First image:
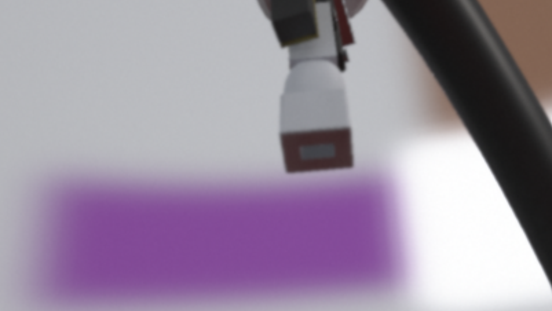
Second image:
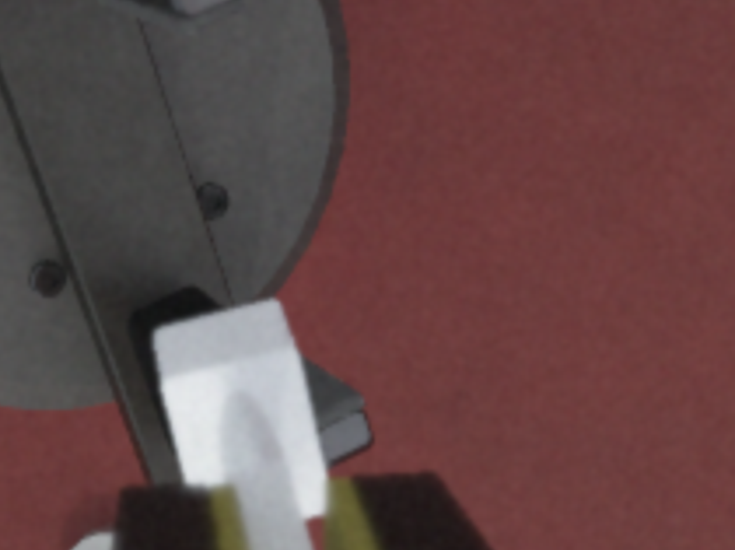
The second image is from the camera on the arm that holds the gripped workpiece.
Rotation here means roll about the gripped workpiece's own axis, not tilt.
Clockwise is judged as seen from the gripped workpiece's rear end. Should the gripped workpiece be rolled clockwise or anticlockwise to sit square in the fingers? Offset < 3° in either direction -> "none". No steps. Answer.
Clockwise

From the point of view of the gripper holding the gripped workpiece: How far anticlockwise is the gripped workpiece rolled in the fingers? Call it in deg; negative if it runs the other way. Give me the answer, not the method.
12

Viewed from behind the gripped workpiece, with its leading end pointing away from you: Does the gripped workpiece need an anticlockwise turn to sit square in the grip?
No

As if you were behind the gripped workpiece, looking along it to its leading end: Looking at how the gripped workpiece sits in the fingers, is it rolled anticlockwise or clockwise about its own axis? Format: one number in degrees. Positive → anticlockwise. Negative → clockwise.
12
